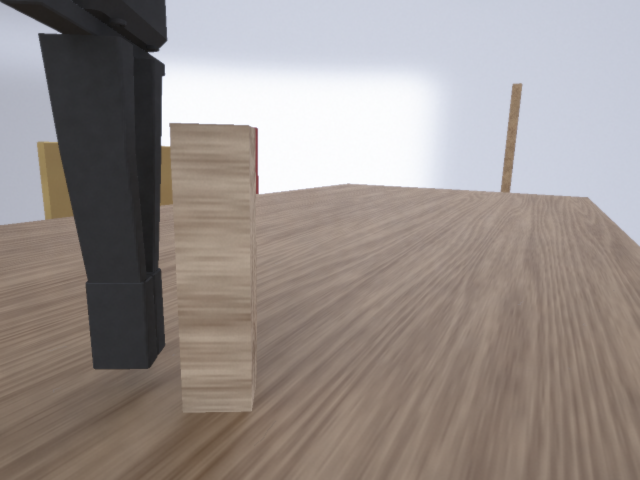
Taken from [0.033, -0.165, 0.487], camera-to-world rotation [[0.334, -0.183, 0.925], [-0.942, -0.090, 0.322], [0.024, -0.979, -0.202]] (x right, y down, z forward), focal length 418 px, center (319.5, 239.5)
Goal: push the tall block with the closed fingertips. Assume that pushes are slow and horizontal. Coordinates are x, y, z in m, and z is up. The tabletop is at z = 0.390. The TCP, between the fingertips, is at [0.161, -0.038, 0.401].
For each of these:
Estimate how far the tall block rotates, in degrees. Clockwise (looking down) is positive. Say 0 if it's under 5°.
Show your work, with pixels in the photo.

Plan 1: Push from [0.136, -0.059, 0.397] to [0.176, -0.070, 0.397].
Center of mass: [219, 268]
Path: [126, 409] to [216, 362]
Looking along the push, its line passes 0.011 m left of the center of mass.
Pushing on the left turns it clockwise.
Answer: 36
